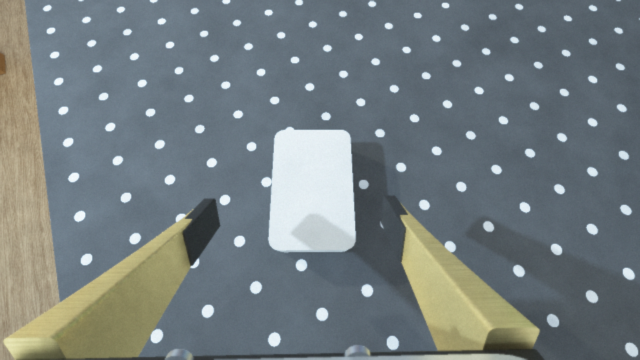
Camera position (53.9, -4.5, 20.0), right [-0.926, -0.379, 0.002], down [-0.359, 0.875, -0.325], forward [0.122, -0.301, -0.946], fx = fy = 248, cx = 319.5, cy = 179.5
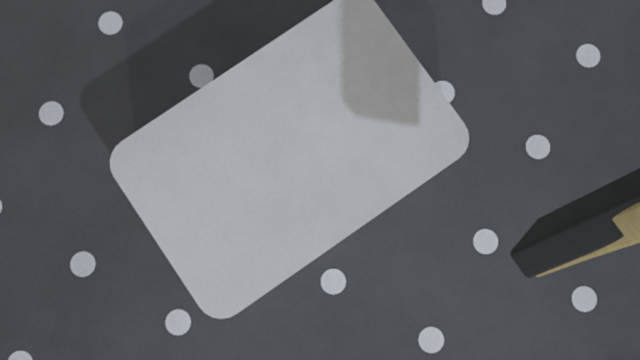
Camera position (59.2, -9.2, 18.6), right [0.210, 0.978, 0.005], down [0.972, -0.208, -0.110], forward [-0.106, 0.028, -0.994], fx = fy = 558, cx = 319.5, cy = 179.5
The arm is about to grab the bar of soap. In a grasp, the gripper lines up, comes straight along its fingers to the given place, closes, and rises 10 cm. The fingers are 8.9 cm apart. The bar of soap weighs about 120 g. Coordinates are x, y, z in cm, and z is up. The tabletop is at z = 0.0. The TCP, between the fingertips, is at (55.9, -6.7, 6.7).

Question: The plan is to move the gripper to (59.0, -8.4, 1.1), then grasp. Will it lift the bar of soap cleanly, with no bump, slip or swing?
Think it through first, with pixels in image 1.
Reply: Open fingertips: (221, 192) and (333, 190)
Their height above the table: 1.1 cm
Way in: a finger hits the bar of soap at (344, 216).
Answer: No.

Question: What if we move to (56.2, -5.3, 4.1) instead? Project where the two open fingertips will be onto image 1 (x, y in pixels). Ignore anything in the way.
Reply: (217, 239) and (359, 236)

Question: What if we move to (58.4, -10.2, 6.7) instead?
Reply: (211, 143) and (360, 141)
